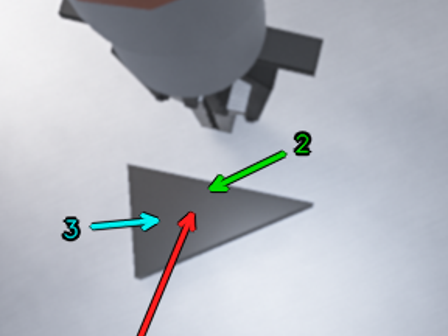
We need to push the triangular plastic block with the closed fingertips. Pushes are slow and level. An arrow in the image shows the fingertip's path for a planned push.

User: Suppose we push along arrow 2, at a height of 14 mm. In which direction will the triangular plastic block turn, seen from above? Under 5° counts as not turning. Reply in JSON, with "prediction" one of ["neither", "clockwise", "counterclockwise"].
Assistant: {"prediction": "neither"}
